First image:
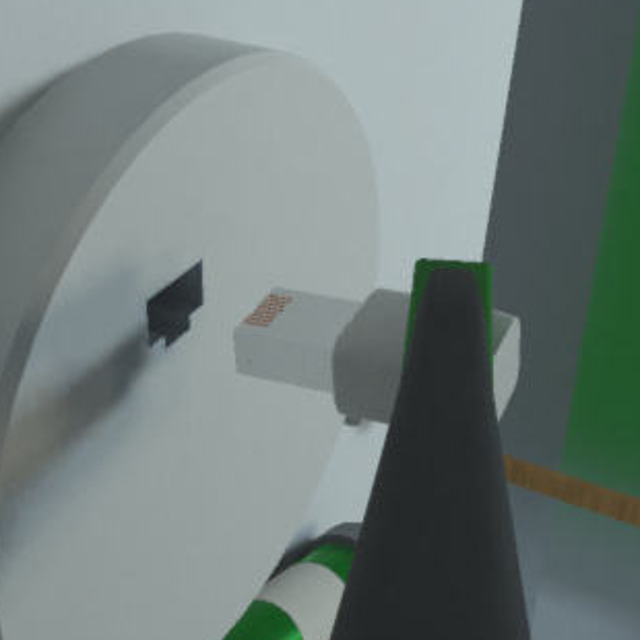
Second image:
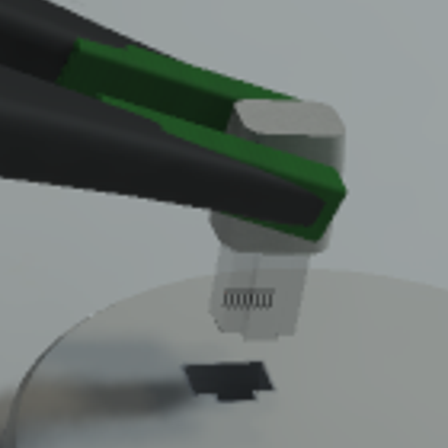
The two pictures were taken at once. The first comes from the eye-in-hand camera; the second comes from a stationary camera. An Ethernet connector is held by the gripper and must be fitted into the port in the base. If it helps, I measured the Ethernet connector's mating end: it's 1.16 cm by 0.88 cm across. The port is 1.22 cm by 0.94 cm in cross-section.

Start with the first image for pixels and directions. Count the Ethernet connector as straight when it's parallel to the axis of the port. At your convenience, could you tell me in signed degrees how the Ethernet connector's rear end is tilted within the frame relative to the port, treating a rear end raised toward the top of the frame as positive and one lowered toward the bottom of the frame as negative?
+6°

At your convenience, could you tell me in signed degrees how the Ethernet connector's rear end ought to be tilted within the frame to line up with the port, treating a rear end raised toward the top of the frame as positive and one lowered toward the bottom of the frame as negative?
-6°

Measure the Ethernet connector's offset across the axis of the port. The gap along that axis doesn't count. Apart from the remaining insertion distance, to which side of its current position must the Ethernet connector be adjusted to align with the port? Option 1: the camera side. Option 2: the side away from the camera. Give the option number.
1

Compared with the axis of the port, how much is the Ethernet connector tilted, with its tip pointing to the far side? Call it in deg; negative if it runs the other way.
-1

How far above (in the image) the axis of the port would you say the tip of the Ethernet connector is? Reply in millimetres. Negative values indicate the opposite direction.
0
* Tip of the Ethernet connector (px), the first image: [255, 328]
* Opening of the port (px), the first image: [175, 302]
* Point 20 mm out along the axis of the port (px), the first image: [303, 342]
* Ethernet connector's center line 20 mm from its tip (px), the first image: [393, 355]
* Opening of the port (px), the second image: [228, 378]
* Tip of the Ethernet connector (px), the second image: [251, 322]
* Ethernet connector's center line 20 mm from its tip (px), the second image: [273, 205]
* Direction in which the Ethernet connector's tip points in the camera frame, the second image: [-0.09, 0.90, 0.44]
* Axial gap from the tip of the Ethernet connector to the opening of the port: 11 mm
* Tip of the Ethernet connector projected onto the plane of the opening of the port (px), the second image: [244, 384]
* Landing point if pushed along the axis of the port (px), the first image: [185, 306]

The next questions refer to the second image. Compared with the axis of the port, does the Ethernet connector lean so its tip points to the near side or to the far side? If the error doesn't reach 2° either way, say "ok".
Near side

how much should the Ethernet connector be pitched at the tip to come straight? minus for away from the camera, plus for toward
-5°

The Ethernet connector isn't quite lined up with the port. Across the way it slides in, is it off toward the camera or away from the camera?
toward

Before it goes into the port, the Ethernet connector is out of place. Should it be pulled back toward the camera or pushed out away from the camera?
Pushed out
